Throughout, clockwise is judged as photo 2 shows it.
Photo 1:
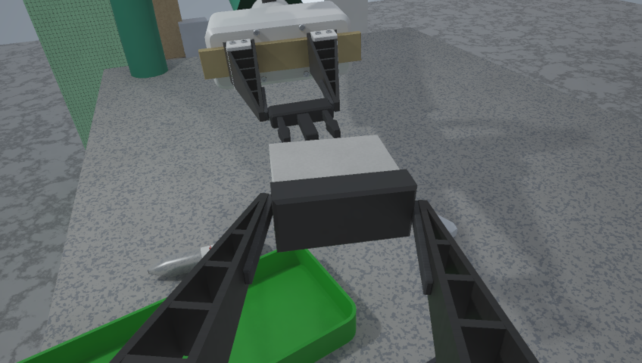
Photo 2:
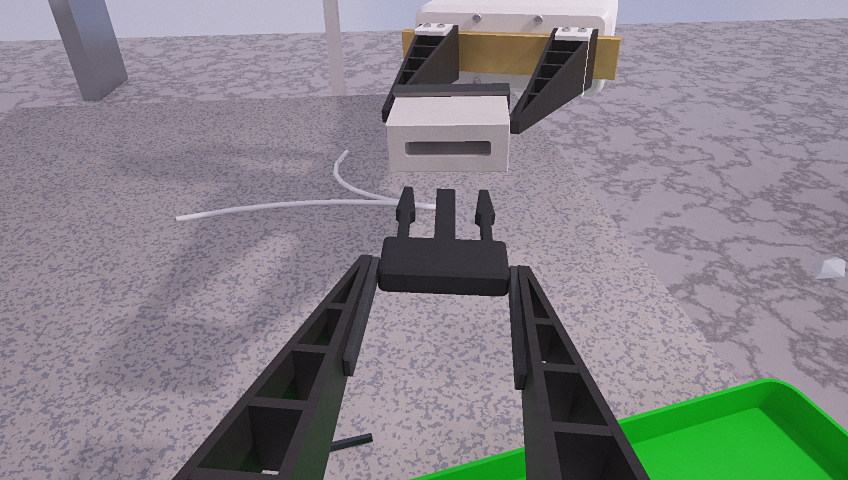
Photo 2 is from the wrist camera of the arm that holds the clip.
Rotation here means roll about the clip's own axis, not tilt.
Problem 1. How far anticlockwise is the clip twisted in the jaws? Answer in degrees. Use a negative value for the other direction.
-0.1
